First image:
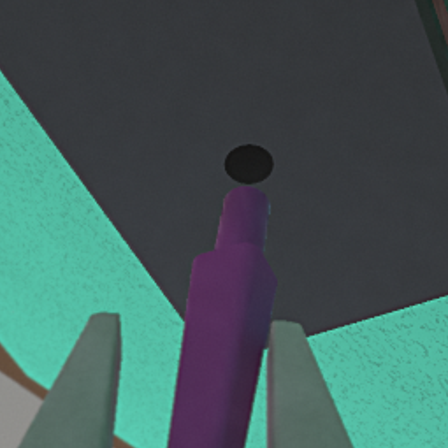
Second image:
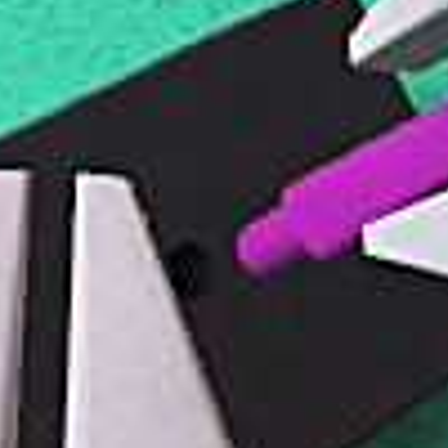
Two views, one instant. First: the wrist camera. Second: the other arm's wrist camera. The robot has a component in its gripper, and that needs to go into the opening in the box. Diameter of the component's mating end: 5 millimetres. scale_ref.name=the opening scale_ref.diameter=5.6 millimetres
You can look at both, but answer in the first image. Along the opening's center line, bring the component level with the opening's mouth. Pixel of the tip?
[247, 150]
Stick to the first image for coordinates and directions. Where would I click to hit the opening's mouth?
[249, 164]
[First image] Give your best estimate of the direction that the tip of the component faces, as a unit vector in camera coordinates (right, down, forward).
[0.14, -0.74, 0.65]
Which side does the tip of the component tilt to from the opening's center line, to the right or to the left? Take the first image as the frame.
Right
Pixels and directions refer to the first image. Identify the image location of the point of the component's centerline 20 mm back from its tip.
[223, 342]
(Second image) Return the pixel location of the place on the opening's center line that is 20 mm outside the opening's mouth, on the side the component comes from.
[307, 229]
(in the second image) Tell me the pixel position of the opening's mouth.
[191, 271]
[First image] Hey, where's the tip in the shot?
[247, 203]
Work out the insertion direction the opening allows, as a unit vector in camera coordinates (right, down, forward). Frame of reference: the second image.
[-0.44, 0.19, 0.88]
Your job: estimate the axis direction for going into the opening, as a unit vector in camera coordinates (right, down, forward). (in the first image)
[0.03, -0.75, 0.66]
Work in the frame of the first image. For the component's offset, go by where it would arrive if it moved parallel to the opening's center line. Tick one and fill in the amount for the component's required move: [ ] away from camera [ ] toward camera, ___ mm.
Away from camera, 2 mm
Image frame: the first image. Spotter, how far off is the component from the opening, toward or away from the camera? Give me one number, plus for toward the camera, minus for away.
+2 mm
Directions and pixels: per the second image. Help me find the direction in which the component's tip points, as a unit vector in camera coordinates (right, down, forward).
[-0.43, 0.30, 0.85]
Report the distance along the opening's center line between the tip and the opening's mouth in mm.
9 mm
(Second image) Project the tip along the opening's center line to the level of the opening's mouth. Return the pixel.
[208, 268]
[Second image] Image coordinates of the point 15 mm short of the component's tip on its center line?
[351, 198]
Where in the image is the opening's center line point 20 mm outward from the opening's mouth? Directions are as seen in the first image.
[249, 289]
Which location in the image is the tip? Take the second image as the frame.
[259, 250]
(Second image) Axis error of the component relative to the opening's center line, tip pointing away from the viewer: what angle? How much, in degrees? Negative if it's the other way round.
-2.2
